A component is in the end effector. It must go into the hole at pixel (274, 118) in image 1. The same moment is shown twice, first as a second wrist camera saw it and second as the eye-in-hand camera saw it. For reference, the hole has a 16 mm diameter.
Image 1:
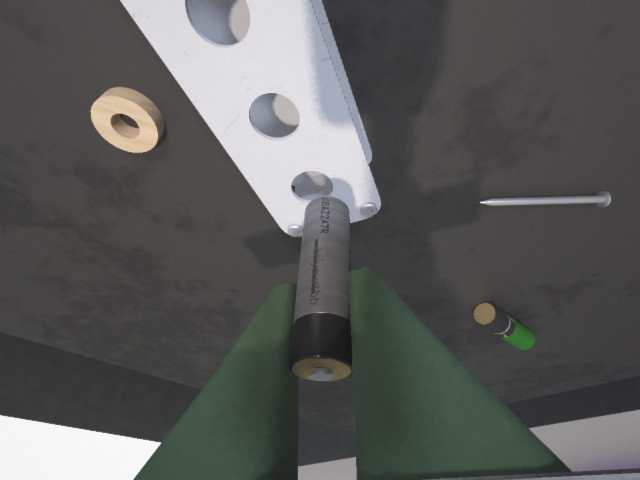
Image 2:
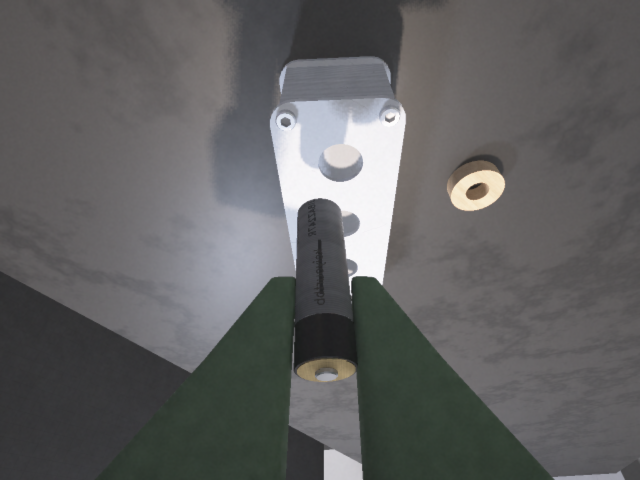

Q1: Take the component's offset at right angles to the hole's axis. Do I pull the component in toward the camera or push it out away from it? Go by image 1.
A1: Pull it in toward the camera, 19.2 mm.
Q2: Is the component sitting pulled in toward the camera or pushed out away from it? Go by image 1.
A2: Pushed out away from the camera, 19.2 mm.
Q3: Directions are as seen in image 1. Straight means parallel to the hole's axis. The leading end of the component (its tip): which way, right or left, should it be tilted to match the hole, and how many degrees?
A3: Left, 2°
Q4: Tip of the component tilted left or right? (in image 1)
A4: Right
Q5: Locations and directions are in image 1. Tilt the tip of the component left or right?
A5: Left
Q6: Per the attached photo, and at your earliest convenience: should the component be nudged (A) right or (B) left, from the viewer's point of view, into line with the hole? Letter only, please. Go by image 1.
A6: B
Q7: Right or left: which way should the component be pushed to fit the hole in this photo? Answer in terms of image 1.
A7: It should be pushed to the left.
